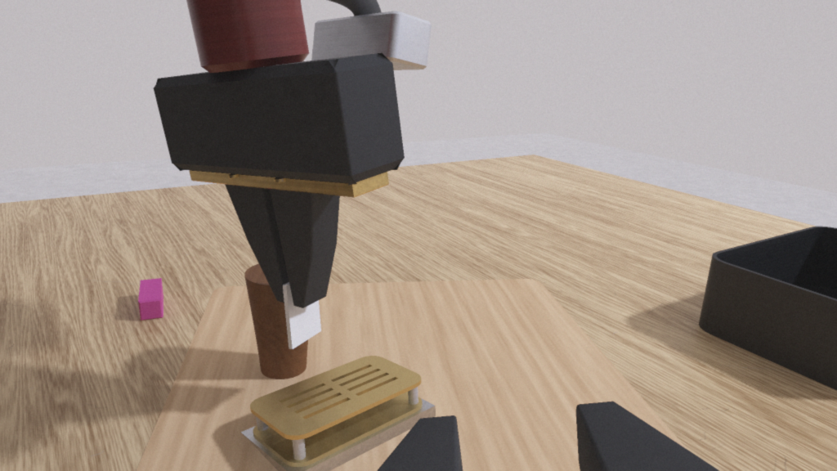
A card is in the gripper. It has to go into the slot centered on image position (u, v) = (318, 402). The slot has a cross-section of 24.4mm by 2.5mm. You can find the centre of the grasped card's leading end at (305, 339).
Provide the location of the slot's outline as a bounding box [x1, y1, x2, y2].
[294, 392, 342, 413]

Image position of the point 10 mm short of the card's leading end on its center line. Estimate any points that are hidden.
(303, 320)

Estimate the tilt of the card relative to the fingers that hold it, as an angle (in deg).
6

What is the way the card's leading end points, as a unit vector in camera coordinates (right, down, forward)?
[0.04, 0.97, 0.23]

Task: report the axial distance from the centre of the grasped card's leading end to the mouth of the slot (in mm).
21

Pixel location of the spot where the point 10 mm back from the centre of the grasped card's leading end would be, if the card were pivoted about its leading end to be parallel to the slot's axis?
(303, 320)

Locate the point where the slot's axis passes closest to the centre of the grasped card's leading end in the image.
(315, 360)

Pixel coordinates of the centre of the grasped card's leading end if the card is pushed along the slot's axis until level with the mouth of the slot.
(309, 378)

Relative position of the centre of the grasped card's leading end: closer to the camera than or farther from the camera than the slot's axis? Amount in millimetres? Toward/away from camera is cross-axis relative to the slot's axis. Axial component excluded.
26 mm farther

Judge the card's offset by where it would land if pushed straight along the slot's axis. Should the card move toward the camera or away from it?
toward

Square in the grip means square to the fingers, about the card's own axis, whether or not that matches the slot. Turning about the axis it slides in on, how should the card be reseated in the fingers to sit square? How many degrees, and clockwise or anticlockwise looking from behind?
14 degrees clockwise

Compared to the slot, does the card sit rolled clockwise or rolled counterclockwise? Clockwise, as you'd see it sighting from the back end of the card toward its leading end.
Counterclockwise

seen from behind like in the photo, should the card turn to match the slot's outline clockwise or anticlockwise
clockwise
